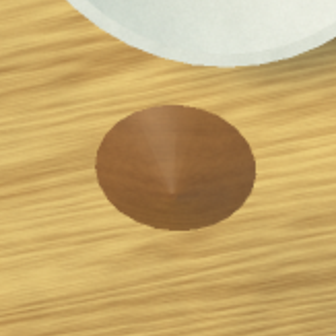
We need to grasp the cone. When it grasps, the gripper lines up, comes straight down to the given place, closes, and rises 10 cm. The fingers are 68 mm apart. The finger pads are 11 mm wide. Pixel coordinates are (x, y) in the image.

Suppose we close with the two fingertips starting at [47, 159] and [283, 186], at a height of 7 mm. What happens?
It slips out of the fingers as they lift.
